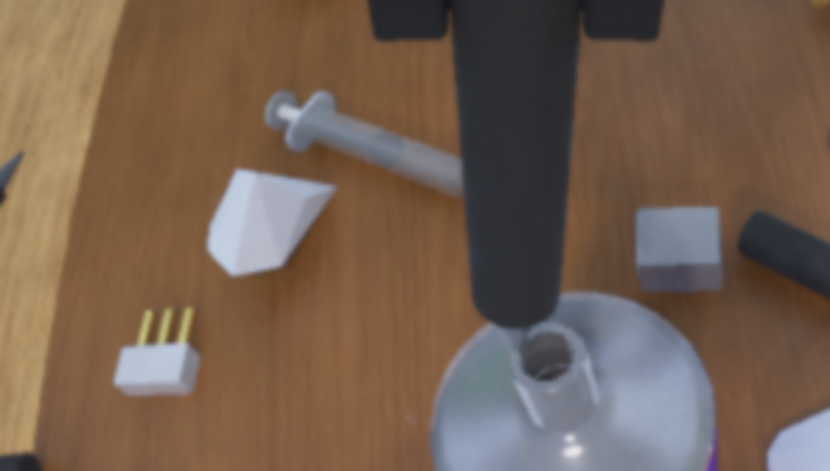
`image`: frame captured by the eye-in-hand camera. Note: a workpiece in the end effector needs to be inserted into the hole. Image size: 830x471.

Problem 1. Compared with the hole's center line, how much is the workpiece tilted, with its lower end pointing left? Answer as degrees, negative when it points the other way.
+11

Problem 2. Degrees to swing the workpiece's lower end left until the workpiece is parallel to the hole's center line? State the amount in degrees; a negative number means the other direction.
-11

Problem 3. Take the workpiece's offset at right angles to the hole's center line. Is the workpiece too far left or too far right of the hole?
left

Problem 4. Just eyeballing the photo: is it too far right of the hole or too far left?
It's too far left.

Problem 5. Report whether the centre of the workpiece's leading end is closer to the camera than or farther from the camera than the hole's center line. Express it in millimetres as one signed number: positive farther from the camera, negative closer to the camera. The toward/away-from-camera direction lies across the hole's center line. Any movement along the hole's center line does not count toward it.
-0.6

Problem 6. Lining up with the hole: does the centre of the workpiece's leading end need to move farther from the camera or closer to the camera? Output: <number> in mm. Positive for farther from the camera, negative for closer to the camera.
+0.6
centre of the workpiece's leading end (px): (515, 347)
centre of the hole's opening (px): (546, 356)
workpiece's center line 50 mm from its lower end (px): (515, 168)
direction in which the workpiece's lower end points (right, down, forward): [0.00, 0.39, 0.92]
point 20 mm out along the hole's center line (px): (526, 302)
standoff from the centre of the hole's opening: 8.2 mm
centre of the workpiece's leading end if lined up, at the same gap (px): (538, 335)
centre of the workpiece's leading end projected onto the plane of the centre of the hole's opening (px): (524, 368)
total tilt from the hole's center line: 11 deg
